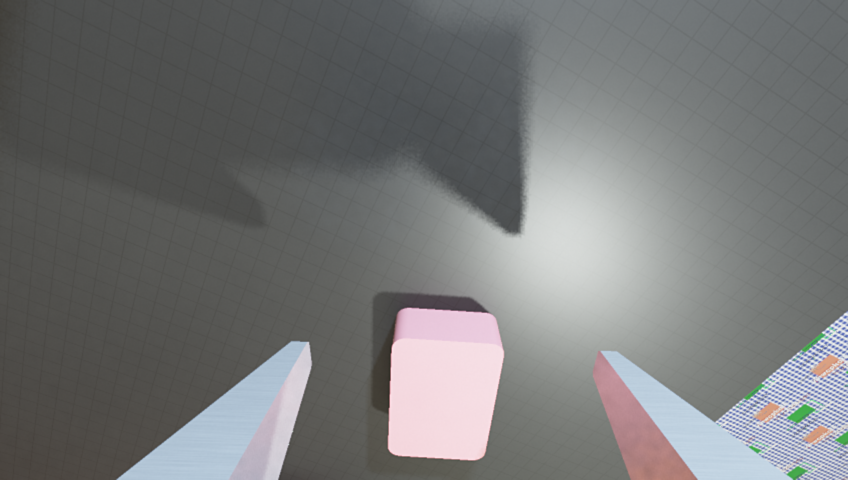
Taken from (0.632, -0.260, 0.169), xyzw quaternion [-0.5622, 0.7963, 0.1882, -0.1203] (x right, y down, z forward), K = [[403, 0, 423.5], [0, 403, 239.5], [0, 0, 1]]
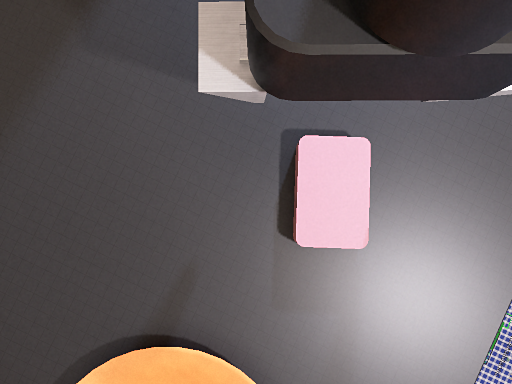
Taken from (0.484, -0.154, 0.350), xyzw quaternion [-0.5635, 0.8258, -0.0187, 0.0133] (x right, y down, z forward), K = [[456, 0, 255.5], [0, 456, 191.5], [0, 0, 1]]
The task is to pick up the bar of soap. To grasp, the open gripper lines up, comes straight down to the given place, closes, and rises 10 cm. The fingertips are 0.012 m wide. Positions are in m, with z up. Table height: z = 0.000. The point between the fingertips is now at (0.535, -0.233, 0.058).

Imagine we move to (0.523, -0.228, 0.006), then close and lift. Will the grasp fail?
Yes
